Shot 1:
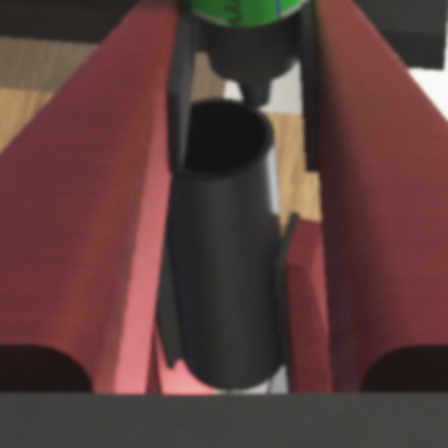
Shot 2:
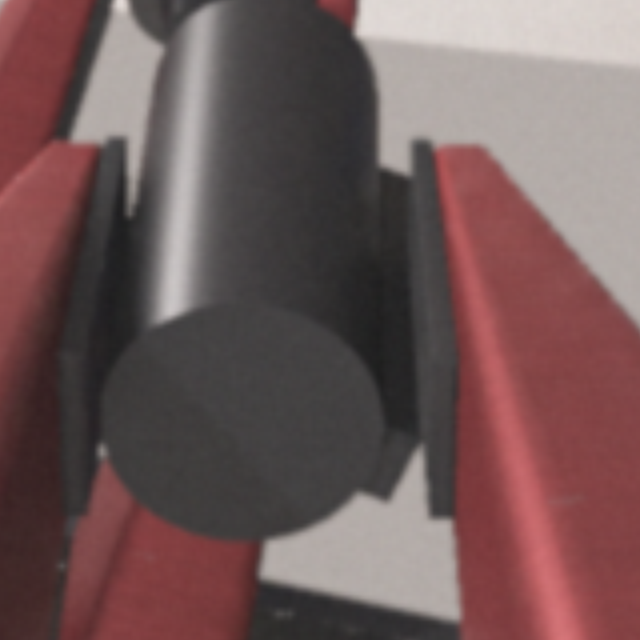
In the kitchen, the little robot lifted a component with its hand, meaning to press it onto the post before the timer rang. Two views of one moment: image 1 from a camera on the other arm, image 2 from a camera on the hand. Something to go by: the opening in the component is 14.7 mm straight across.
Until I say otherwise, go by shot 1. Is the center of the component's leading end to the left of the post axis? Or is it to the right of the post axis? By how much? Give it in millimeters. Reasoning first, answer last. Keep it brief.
Leading end at [213, 135], post at [257, 99]
Gap along the axis ≈ 5.8 mm
Pushed straight on, it lands at [210, 102]
Its miss has a component of 47.0 px to the left
Scale that way ≈ 7.33 px/mm
Offset = 47.0 / 7.33 = 6.4 mm
Answer: left, 6.4 mm
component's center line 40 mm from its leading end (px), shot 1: [232, 327]
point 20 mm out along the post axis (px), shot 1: [266, 212]
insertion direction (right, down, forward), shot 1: [-0.07, -0.87, -0.48]
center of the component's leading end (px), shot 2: [266, 94]
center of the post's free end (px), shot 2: [191, 32]
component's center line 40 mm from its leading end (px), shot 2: [244, 384]
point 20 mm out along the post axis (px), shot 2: [164, 170]
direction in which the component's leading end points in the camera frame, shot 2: [0.03, -0.44, 0.90]
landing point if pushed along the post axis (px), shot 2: [271, 56]
